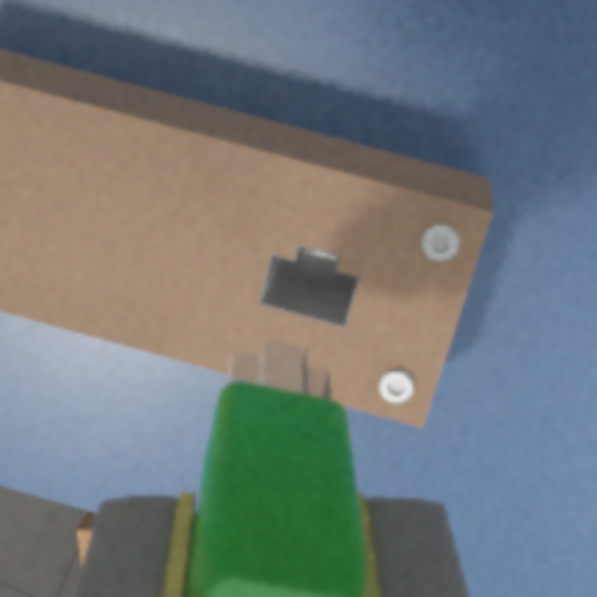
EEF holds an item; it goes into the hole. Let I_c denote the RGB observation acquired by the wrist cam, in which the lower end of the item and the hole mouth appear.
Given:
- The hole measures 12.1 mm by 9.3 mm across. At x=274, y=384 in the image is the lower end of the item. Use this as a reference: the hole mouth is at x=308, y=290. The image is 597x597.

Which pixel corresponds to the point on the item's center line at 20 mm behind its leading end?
x=274, y=462
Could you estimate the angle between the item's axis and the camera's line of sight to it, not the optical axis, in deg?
24
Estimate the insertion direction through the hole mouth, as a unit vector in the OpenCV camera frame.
[0.16, -0.42, 0.89]
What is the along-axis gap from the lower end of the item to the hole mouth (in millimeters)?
27.2
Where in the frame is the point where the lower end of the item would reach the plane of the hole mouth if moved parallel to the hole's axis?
x=303, y=313
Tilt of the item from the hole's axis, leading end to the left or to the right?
left
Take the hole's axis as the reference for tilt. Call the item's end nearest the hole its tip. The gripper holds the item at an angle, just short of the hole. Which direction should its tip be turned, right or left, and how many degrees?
Right, 8 degrees
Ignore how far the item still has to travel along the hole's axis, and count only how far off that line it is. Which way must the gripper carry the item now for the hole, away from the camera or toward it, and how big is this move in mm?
Toward the camera, 3.4 mm.
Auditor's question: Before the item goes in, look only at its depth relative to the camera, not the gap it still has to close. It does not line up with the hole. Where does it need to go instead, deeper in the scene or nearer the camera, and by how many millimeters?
Nearer the camera, 3.4 mm
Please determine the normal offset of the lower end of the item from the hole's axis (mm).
3.5
